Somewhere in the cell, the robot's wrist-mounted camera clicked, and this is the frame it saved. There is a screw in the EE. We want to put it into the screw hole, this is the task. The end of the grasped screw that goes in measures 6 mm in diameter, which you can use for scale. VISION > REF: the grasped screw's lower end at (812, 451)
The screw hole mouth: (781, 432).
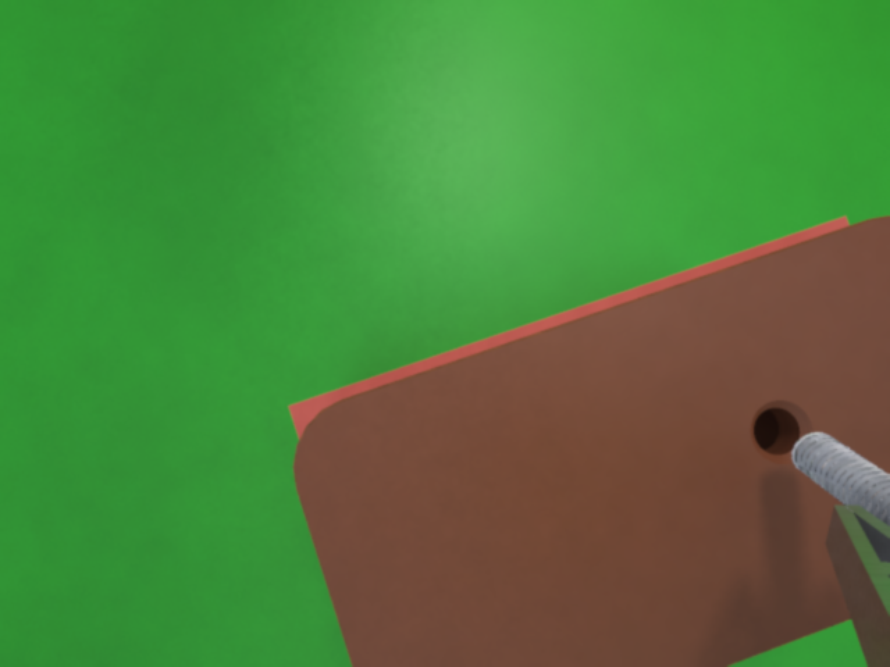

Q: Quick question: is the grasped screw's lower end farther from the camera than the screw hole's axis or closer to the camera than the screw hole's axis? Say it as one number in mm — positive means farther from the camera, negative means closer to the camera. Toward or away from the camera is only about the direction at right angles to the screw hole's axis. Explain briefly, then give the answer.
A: Leading end at (812, 451), screw hole at (781, 432)
Gap along the axis ≈ 8.1 mm
Pushed straight in, it lands at (775, 444)
Its miss has a component of 5.3 px closer to the camera
Scale that way ≈ 6.68 px/mm
Offset = 5.3 / 6.68 = 0.8 mm
=> -0.8

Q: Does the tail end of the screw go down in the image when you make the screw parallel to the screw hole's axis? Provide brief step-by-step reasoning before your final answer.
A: Leading end at (812, 451)
10 mm back along its center line: (868, 491)
If it were straight, that would be at (872, 462)
The difference has a component of 29.2 px down in the image
At about 8.69 px/mm, that's 29.2 / 8.69 = 3.4 mm
Its tail end leans asin(3.4 / 10) = 20° that way, so its leading end points up in the image
=> No
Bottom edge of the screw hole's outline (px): (779, 455)
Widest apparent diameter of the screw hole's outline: 49 px
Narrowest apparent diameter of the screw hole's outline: 46 px
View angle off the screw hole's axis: 33 deg
